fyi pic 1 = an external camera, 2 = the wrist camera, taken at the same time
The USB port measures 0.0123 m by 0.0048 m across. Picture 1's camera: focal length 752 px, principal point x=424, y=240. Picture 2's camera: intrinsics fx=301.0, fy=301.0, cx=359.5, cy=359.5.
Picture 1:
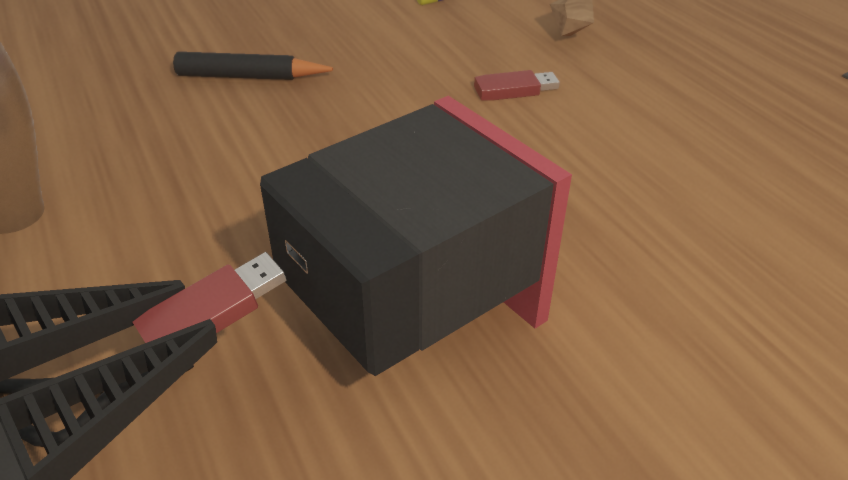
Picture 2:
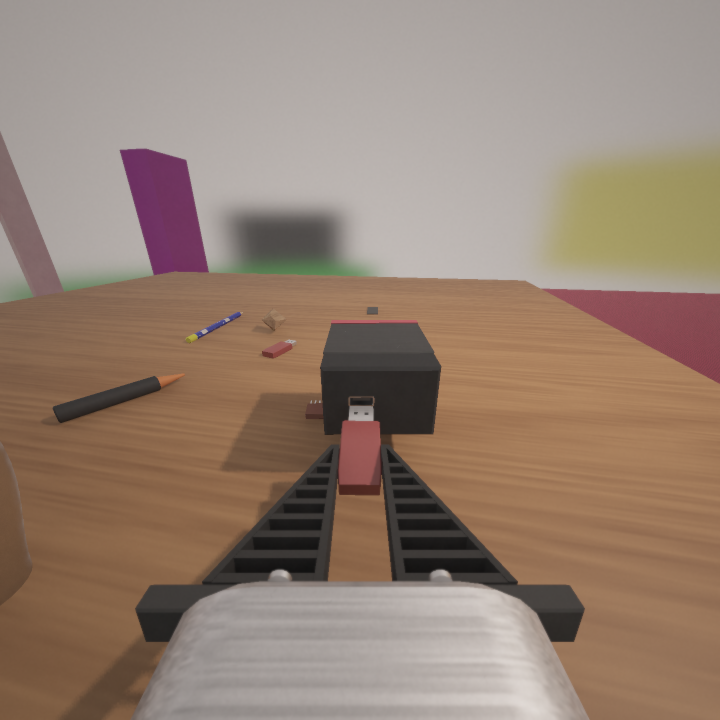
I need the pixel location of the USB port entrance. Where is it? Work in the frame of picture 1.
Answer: x=296, y=256
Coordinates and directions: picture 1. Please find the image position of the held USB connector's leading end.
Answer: x=276, y=265
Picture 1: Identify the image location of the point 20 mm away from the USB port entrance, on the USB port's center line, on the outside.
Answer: x=241, y=282
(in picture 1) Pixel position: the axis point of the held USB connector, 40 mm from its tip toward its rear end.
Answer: x=163, y=332
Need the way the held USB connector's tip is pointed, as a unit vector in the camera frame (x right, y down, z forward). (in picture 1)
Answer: [0.79, -0.50, 0.36]
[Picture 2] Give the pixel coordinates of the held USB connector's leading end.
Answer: x=361, y=409
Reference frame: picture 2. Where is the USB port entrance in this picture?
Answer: x=361, y=401
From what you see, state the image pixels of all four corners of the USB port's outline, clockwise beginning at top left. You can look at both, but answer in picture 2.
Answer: x=349, y=397, x=372, y=397, x=372, y=405, x=349, y=405
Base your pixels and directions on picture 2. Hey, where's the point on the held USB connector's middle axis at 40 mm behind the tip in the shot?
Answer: x=359, y=476
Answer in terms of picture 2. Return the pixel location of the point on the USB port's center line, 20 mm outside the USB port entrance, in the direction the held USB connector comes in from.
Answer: x=361, y=424
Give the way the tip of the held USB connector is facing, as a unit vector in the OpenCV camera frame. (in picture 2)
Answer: [0.02, -0.53, 0.85]
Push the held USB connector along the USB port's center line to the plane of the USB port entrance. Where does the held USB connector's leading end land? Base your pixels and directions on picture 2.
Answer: x=361, y=401
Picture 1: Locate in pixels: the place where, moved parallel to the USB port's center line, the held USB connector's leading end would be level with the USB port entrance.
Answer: x=296, y=256
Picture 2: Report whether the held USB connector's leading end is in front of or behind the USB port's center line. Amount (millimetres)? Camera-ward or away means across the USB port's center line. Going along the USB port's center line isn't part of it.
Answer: in front, 0.1 mm
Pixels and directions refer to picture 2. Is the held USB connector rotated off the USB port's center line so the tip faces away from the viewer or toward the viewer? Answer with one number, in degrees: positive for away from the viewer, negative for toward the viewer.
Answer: -8
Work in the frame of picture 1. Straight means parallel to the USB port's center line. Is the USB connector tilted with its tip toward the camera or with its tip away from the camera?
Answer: It's tilted 7° with its tip toward the camera.
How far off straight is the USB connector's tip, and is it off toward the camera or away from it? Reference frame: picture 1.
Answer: 7°, toward the camera
